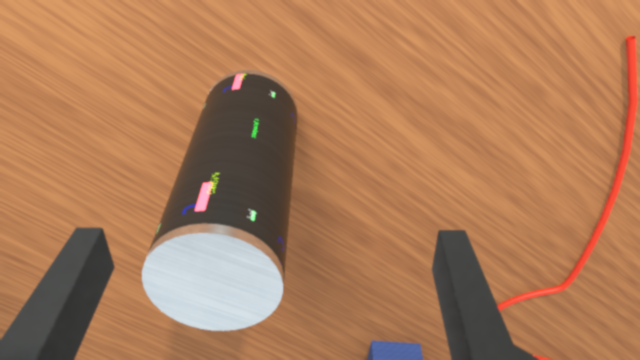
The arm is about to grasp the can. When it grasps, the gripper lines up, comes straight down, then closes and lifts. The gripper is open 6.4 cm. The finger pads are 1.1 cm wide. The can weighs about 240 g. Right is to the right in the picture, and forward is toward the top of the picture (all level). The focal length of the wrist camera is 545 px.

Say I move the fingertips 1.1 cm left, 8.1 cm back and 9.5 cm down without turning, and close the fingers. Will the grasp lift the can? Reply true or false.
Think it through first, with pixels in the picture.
Open fingertips: [199, 233] and [349, 234]
Their height above the table: 10.3 cm
Way in: a finger hits the can at [181, 276].
Answer: false

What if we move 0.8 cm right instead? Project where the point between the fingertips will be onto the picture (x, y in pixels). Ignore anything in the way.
[312, 249]

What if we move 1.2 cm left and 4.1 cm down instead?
[237, 139]

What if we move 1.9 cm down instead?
[278, 191]

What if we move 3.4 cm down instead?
[282, 154]
